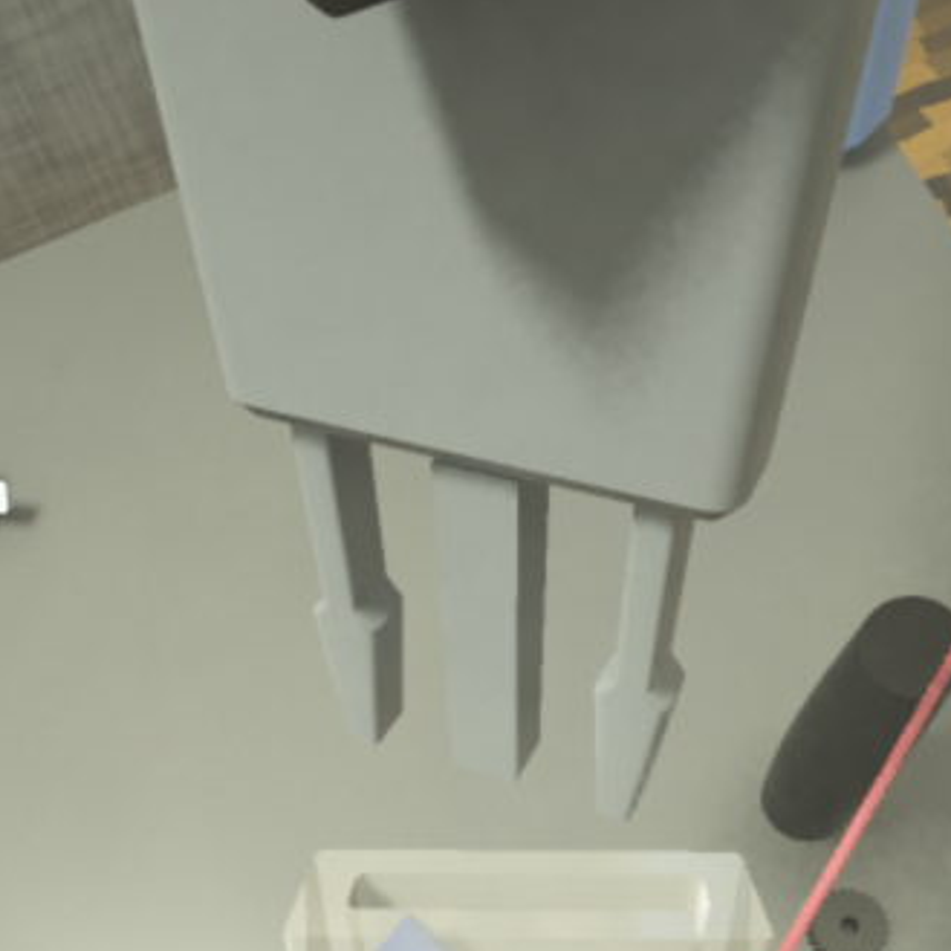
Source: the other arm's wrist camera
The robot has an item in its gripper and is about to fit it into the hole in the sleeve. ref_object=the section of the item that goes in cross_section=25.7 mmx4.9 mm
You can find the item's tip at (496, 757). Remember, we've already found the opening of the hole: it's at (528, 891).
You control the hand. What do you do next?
Tilt the item's tail end 20.1° away from the camera, pivoting on its leading end. Roll it 21.8° counterclockwise, as seen from its tail end. Shift the item 2 mm right and 9 mm toward the camera. Then guide it straight in.
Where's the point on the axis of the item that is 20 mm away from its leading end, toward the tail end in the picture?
(492, 480)
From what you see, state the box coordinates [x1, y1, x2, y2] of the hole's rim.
[344, 872, 712, 911]
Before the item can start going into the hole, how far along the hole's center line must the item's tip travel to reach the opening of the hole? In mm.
7 mm
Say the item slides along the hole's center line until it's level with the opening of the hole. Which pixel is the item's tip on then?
(498, 837)
